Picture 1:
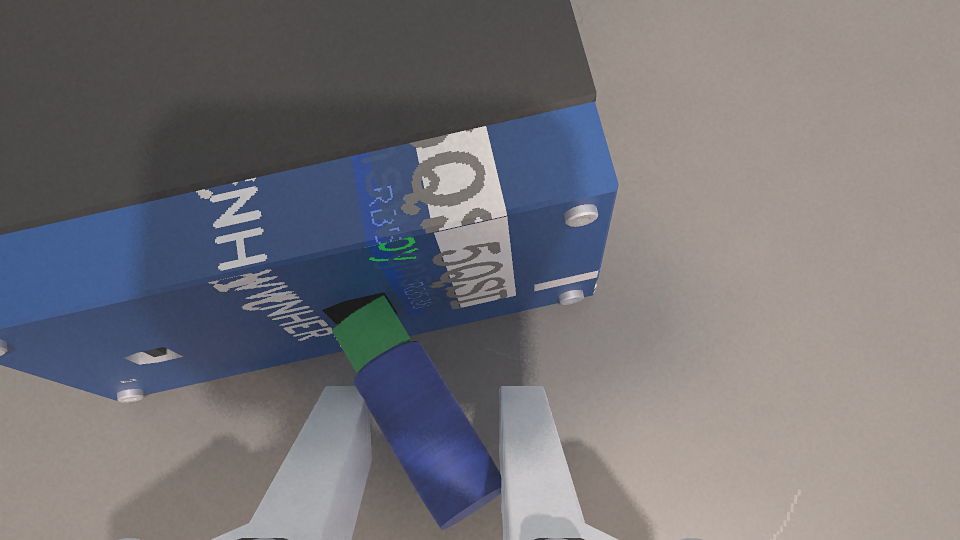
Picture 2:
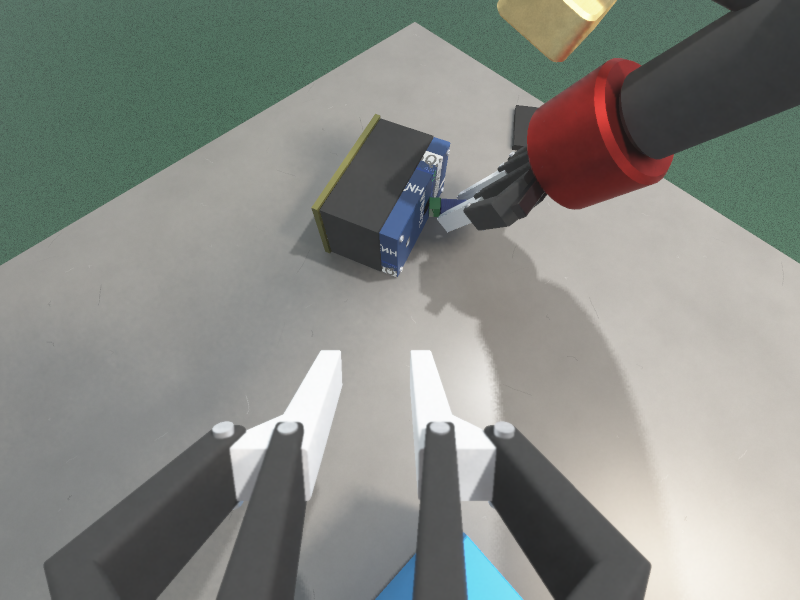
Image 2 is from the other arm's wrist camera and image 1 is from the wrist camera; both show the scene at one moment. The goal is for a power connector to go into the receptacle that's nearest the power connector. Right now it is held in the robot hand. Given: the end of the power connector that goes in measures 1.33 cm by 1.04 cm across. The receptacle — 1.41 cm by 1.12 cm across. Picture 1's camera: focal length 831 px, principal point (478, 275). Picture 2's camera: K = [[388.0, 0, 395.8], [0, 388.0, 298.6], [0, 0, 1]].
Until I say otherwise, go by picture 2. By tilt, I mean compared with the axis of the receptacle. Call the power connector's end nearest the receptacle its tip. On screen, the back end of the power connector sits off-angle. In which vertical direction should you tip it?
Down

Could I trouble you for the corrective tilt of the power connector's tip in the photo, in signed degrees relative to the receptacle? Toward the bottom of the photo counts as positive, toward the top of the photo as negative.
-16°

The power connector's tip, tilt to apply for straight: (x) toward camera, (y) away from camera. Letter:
y

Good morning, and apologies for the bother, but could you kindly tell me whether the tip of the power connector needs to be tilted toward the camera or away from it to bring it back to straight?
Away

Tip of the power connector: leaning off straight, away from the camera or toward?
Toward
